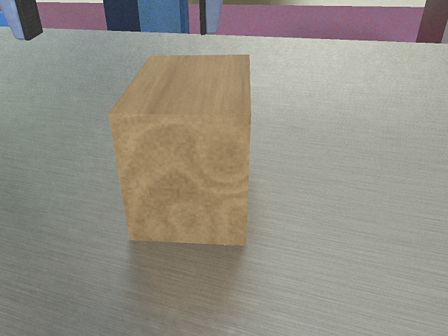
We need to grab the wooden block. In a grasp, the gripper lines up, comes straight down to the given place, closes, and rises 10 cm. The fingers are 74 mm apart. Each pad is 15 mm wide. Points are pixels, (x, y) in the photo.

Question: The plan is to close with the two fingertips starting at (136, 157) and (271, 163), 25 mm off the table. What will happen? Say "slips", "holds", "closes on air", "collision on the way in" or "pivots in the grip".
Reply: holds
